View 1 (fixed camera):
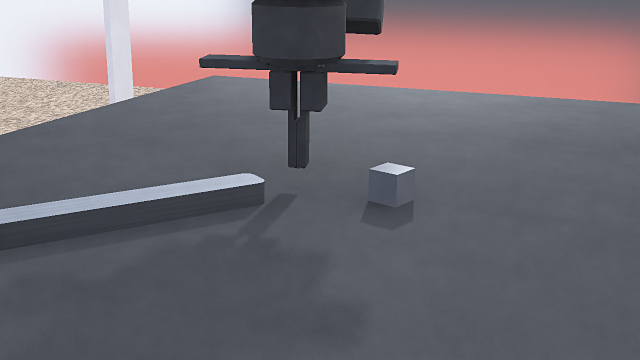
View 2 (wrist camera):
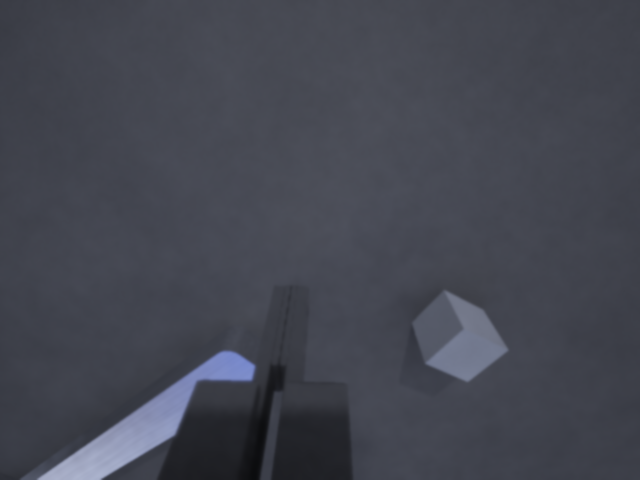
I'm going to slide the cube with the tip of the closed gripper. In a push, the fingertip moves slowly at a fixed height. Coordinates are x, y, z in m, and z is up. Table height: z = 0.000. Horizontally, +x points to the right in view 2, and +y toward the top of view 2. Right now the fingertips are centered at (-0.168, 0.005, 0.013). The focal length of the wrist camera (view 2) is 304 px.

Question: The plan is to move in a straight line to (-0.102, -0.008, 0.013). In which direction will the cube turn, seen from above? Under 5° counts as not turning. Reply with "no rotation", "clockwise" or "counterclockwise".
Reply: clockwise

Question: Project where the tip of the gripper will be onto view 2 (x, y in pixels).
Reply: (471, 327)

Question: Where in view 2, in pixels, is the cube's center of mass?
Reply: (455, 335)

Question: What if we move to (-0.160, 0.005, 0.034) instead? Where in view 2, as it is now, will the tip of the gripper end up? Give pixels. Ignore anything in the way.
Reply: (311, 344)

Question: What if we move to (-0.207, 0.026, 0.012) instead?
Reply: (169, 243)

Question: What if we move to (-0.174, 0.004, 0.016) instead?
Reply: (272, 304)
